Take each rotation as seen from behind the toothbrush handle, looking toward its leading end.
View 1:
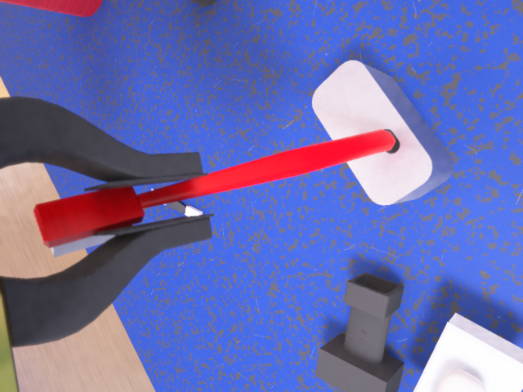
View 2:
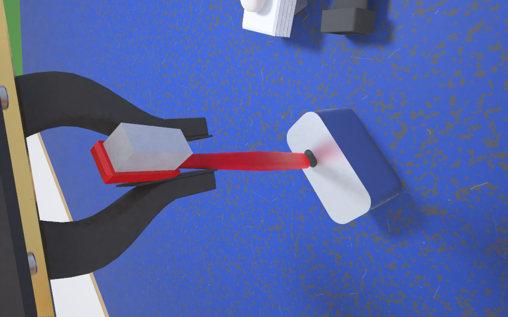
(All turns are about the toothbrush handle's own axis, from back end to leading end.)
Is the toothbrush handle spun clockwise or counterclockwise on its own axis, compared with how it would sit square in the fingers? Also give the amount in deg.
counterclockwise, 28.6 degrees
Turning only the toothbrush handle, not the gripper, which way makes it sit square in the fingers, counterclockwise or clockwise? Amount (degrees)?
clockwise, 28.6 degrees
